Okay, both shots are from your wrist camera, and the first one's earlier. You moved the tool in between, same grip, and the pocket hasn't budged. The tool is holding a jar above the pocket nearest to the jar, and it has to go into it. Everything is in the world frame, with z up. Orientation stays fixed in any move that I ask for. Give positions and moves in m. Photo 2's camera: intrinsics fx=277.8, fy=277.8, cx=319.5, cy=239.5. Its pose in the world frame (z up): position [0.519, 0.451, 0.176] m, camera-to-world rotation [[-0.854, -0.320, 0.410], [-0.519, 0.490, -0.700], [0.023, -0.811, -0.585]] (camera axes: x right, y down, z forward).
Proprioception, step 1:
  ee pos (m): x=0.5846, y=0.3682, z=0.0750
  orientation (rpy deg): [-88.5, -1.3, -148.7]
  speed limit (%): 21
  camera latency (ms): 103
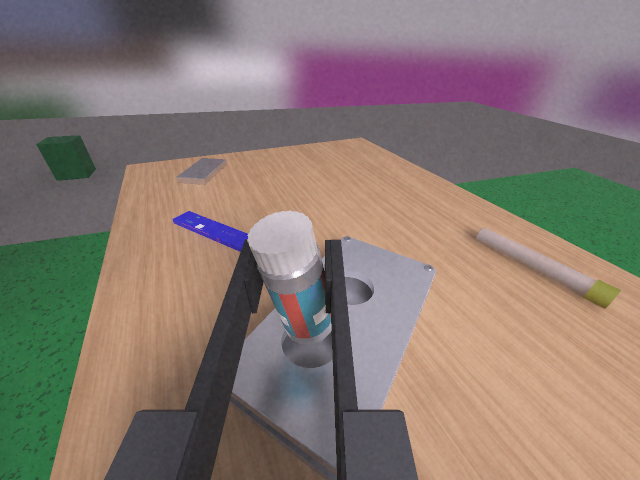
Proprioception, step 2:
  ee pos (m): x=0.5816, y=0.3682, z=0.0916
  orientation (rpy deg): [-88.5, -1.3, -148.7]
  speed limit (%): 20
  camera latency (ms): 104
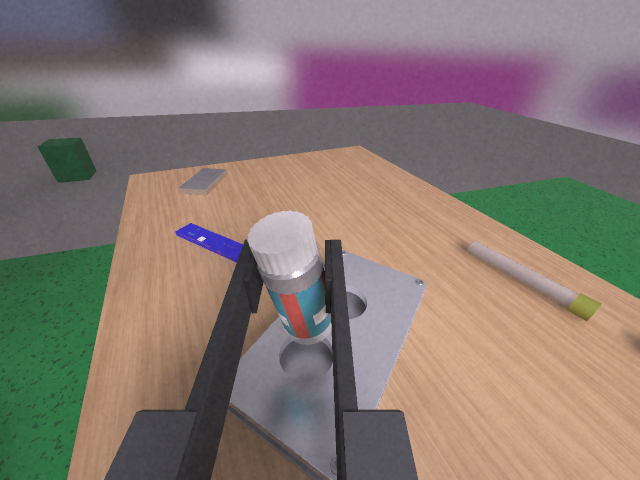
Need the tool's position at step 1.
x=0.5846, y=0.3682, z=0.0750
